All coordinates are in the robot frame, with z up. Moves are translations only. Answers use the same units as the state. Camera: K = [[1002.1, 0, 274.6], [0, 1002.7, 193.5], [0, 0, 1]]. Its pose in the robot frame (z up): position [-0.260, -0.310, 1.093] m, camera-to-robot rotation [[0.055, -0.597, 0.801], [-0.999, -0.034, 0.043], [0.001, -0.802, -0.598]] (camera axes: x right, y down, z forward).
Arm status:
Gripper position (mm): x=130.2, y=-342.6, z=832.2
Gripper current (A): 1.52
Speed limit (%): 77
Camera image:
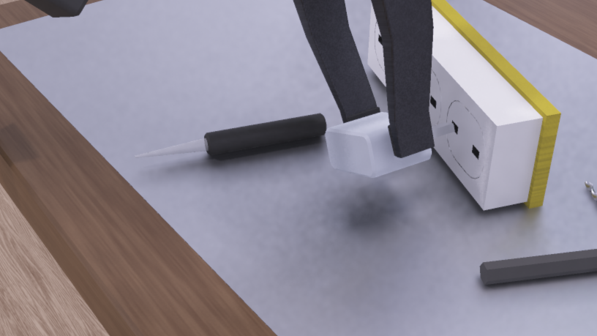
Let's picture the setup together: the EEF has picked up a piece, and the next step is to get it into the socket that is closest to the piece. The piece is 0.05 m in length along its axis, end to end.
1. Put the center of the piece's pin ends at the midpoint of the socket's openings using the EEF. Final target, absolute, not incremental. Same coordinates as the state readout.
x=122.9, y=-355.6, z=829.2
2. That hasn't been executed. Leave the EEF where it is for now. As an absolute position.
x=130.2, y=-342.6, z=832.2
